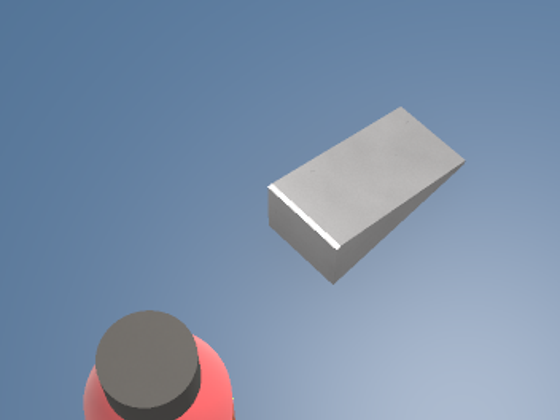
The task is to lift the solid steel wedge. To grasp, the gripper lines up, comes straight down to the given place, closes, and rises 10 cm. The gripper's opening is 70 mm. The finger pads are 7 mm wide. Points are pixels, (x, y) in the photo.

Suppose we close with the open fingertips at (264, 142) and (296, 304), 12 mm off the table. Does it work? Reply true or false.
false
